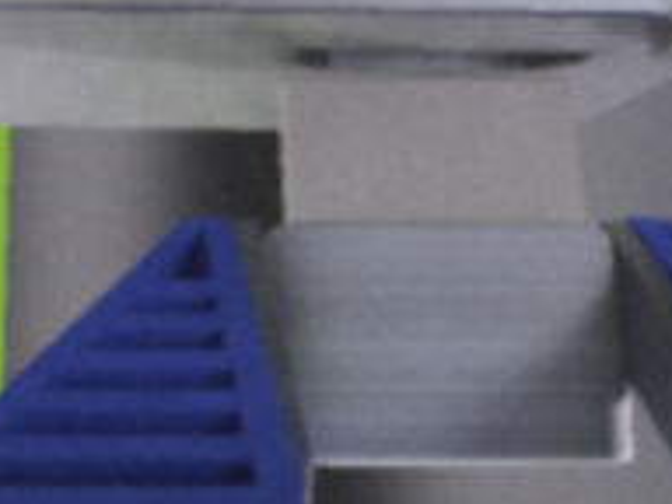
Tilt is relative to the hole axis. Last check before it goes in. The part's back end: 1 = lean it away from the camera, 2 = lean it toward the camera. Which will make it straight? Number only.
1
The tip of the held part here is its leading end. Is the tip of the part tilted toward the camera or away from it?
away
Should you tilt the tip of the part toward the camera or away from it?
toward
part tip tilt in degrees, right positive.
-2
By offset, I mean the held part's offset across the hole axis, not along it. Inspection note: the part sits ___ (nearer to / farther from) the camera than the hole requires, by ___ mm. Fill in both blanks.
Farther from, 4.7 mm
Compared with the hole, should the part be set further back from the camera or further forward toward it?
Further forward
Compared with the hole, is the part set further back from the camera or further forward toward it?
Further back
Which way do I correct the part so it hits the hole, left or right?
right
